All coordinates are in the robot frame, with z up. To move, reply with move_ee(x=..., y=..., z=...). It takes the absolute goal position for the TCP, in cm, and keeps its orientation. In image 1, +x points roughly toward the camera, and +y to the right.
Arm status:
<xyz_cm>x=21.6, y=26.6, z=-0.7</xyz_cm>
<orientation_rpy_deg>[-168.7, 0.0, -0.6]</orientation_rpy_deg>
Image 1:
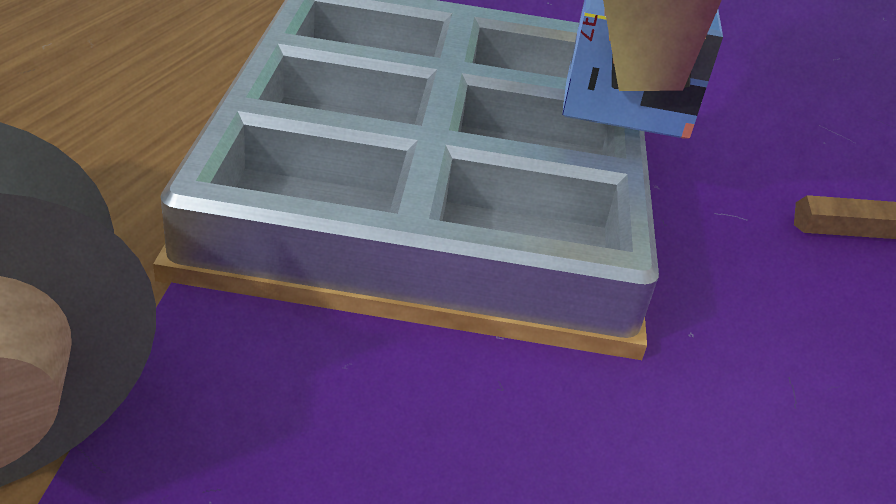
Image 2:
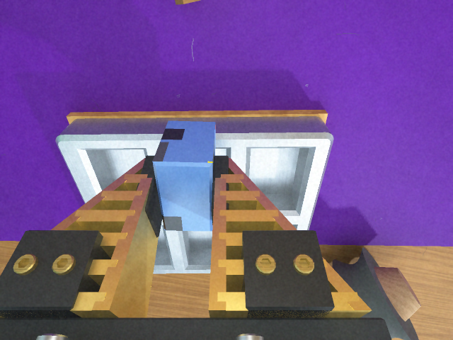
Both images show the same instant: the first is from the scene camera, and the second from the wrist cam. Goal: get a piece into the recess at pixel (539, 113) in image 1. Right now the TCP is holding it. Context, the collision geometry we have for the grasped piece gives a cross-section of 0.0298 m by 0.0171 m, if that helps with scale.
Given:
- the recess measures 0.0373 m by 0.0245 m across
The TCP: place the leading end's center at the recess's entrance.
move_ee(x=21.7, y=24.6, z=-1.1)
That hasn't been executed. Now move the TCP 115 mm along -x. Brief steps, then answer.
Now at x=21.6, y=26.6, z=-0.7
Move by x=-11.5, y=0.0, z=0.0
x: 21.6 - 11.5 = 10.1
y: 26.6 + 0.0 = 26.6
z: -0.7 + 0.0 = -0.7
Answer: move_ee(x=10.1, y=26.6, z=-0.7)
